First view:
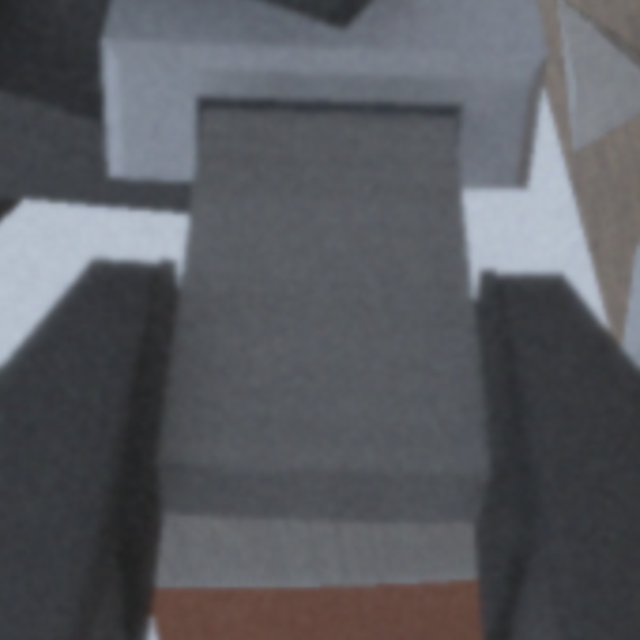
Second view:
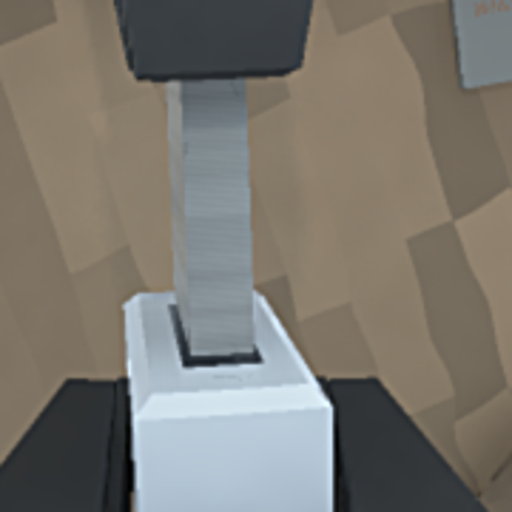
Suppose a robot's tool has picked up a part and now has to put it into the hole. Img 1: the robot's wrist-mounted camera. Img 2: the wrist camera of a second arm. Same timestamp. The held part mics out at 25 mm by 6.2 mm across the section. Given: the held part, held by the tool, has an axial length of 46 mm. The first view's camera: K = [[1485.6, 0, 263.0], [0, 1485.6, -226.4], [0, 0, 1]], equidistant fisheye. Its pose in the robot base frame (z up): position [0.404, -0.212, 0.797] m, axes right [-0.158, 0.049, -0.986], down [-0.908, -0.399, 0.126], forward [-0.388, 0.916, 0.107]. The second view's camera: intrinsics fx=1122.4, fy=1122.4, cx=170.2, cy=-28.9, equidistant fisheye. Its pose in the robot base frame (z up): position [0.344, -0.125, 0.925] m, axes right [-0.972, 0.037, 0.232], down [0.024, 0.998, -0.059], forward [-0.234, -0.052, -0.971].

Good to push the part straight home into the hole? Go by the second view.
Yes. It's lined up and straight, so slide it straight in.
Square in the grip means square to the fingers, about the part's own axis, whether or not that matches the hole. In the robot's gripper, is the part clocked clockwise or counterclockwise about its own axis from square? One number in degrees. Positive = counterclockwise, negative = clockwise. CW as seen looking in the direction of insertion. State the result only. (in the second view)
0
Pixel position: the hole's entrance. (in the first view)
(327, 131)
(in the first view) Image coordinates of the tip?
(327, 136)
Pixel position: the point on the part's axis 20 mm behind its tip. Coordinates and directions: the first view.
(325, 270)
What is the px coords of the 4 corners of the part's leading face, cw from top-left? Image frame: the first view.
(203, 107), (454, 115), (449, 163), (203, 155)
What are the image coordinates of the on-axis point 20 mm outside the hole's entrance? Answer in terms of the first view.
(326, 264)
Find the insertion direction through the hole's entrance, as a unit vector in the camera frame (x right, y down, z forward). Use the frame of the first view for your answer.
[0.04, -0.40, 0.92]
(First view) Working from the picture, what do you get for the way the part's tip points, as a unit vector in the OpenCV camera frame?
[0.04, -0.40, 0.92]
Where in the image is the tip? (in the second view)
(210, 324)
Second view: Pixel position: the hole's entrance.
(211, 330)
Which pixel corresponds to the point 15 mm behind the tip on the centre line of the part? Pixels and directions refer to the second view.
(205, 187)
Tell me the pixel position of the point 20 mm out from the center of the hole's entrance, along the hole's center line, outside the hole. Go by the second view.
(204, 147)
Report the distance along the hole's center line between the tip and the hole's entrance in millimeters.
0.8 mm
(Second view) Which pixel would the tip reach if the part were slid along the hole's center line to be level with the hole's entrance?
(211, 330)
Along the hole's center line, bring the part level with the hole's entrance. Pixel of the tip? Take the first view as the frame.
(327, 131)
